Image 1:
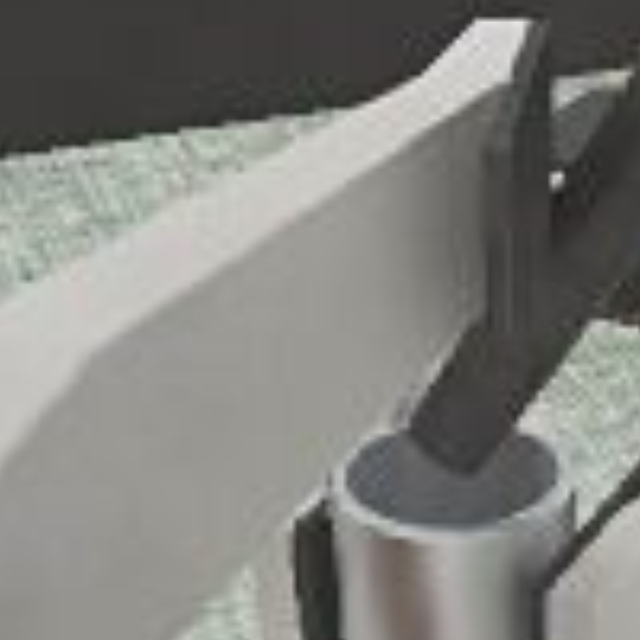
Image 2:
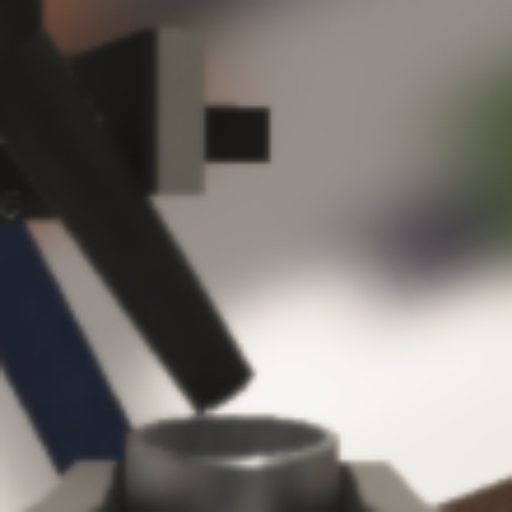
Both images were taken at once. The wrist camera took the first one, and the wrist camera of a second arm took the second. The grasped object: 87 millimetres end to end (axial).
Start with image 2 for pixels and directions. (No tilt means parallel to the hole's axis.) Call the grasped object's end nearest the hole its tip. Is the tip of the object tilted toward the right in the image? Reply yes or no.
yes

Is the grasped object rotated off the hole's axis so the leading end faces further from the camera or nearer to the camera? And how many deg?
14° further

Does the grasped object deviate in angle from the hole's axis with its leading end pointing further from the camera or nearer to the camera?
Further
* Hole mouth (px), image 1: (451, 471)
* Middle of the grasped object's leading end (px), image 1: (445, 445)
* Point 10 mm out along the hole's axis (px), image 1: (446, 374)
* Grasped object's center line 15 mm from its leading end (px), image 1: (532, 318)
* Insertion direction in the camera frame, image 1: [-0.01, 0.95, 0.32]
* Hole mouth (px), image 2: (232, 434)
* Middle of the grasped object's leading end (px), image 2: (223, 390)
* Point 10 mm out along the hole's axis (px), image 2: (232, 342)
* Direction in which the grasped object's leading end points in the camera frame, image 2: [0.51, 0.74, 0.44]
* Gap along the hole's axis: 4.3 mm
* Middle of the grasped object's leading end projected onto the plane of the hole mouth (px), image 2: (223, 429)
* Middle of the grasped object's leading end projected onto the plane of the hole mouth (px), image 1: (447, 486)
